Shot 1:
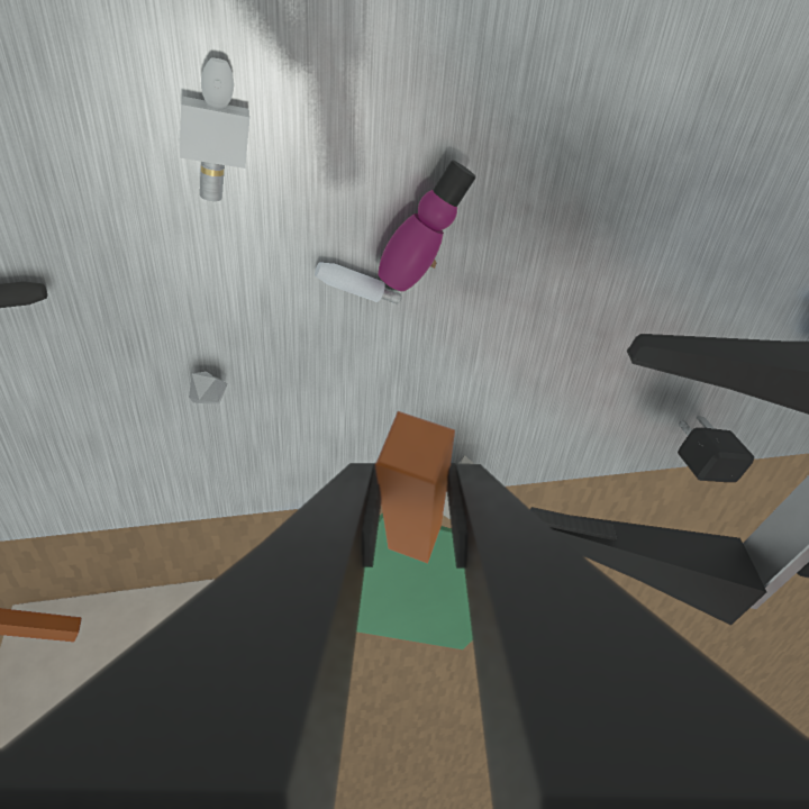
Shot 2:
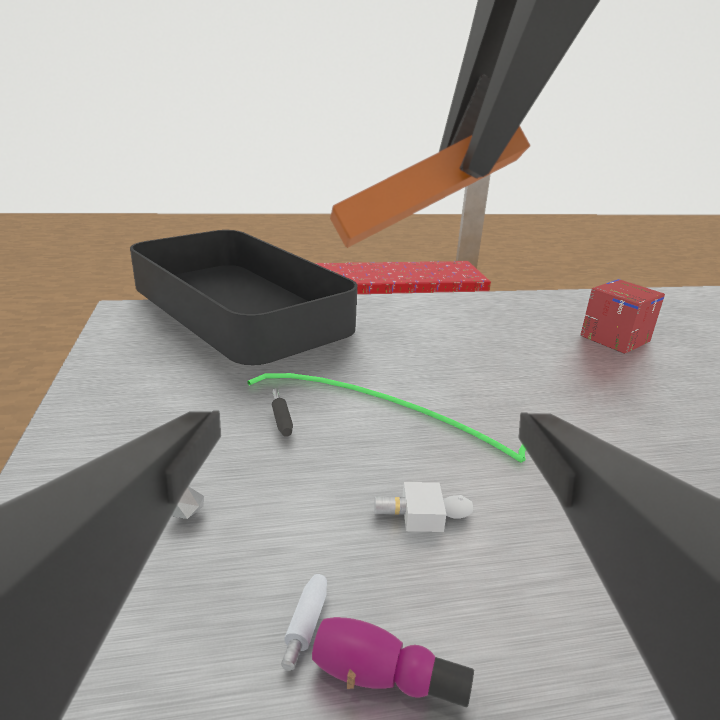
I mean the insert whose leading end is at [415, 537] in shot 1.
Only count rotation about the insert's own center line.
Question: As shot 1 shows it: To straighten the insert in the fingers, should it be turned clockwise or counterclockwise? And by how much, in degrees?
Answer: counterclockwise, 19.8 degrees
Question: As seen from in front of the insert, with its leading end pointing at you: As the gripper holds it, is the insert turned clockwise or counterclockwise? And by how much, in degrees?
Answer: counterclockwise, 19.8 degrees
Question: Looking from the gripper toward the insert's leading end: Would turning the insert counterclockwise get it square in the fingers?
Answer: yes
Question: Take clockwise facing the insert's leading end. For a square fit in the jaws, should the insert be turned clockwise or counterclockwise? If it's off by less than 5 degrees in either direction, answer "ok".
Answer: clockwise
